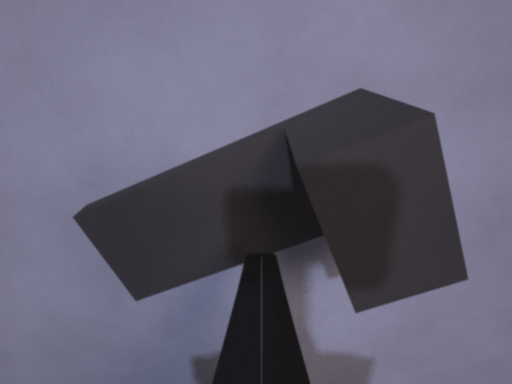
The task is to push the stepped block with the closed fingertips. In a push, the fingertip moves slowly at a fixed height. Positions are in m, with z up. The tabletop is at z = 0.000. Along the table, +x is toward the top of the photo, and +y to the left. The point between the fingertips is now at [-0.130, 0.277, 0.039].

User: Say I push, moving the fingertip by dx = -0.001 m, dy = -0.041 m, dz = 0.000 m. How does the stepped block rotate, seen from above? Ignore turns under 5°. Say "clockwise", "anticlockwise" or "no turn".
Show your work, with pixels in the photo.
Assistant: The push goes from [261, 255] to [381, 259].
In the photo, it goes mostly right.
The center of mass is at [288, 200]. Projected to the push's height, it's at [293, 225].
The push's line passes below the center of mass.
Pushing right, below the center of mass, turns it counterclockwise.
Answer: anticlockwise
